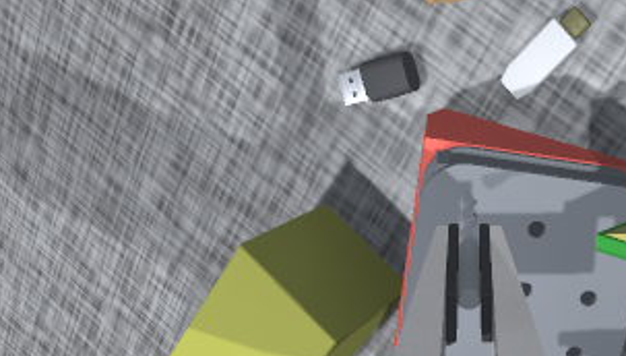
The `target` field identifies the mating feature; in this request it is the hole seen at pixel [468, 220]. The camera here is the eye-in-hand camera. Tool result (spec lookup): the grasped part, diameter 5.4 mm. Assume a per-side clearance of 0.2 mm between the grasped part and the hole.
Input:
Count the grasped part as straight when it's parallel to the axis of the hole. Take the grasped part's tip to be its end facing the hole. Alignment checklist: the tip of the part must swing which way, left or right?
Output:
left

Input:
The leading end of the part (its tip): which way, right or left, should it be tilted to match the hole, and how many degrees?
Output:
Left, 2°

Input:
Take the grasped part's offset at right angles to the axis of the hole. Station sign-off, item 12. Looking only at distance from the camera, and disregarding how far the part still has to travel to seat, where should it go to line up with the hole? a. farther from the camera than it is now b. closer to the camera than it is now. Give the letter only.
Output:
a

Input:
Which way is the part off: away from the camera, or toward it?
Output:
toward
